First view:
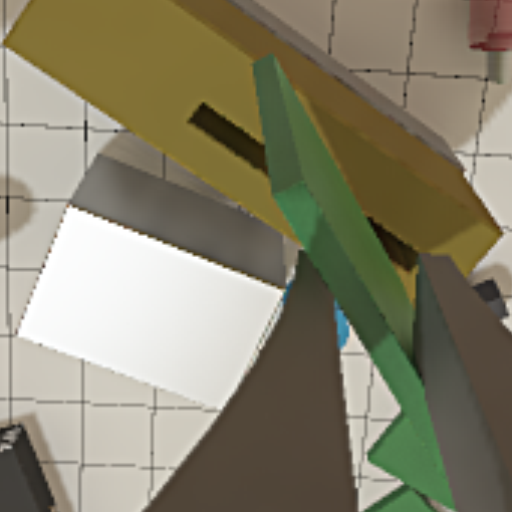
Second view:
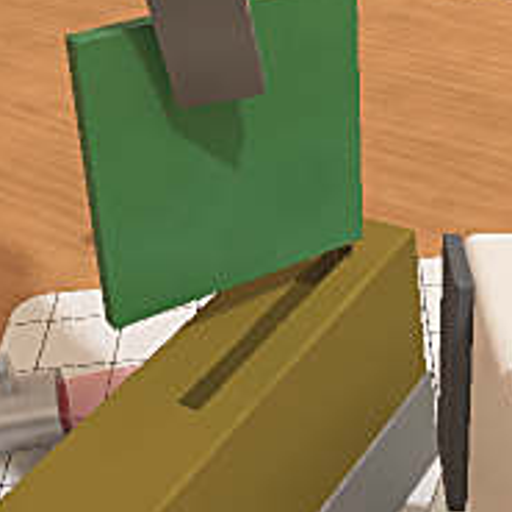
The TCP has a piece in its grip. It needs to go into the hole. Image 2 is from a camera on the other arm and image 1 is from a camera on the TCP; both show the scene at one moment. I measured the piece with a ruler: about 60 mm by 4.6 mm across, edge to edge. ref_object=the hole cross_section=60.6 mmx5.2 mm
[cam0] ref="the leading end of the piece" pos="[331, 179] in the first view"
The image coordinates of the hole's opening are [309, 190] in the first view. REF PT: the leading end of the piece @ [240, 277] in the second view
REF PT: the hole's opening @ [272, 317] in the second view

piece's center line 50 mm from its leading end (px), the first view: [374, 313]
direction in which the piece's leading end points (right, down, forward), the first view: [-0.06, -0.34, 0.94]
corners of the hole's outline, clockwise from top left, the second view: [335, 239], [355, 244], [197, 409], [176, 401]
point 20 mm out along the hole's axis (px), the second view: [260, 239]
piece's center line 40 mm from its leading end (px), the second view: [226, 105]
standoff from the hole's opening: 8.2 mm
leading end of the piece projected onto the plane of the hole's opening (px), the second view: [246, 309]
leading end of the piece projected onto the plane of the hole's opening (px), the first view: [328, 166]

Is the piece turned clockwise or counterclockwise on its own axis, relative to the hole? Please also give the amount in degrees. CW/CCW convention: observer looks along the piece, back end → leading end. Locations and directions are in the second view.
clockwise, 25°

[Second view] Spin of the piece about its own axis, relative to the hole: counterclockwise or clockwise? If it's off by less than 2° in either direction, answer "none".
clockwise

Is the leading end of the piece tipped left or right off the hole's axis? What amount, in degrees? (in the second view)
left, 4°

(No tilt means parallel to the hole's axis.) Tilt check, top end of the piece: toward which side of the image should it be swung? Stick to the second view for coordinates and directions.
Left

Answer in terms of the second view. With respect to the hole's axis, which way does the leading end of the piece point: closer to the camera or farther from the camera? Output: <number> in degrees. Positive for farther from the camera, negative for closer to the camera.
-3

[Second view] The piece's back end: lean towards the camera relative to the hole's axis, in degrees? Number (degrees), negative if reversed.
-3

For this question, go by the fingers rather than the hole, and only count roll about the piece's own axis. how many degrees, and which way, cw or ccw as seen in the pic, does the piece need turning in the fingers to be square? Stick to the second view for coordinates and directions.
30° cw

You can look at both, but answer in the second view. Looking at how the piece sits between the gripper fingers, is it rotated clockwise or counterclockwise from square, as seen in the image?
Counterclockwise

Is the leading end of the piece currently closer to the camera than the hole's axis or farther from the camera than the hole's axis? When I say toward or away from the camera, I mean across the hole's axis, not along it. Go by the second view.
farther

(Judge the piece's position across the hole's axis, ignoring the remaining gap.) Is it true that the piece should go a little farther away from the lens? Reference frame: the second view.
No

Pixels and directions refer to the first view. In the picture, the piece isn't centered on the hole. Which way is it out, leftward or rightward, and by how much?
Rightward, 5.1 mm

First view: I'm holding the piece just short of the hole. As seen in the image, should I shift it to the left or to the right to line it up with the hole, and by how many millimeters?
To the left, 5.1 mm
